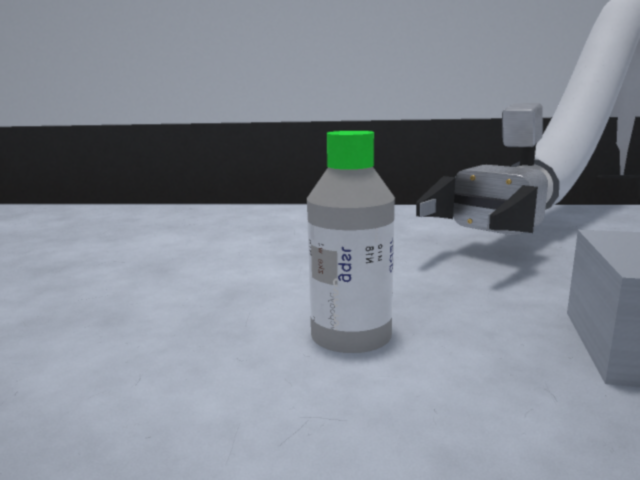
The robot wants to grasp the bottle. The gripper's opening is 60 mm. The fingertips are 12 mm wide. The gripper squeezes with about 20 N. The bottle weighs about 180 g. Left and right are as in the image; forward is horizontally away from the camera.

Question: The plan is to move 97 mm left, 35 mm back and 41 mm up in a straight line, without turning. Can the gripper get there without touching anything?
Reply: Yes
